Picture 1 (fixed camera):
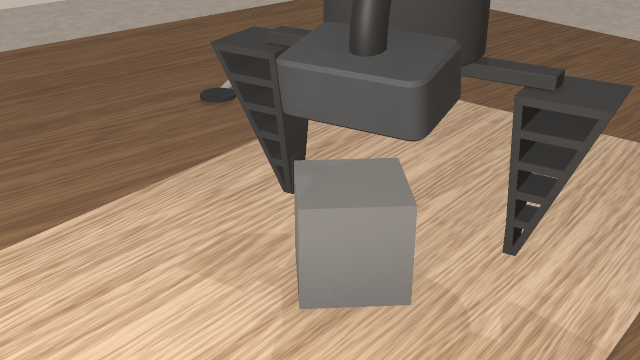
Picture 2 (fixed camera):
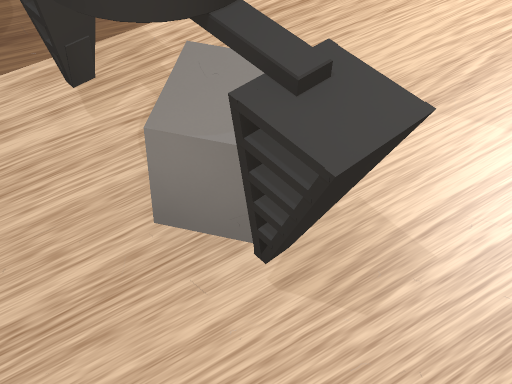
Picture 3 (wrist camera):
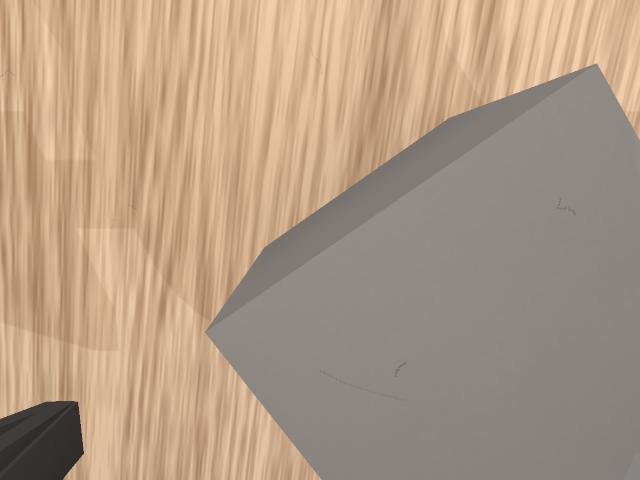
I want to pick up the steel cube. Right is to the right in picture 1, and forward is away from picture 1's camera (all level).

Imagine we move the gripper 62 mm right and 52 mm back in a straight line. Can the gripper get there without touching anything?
No
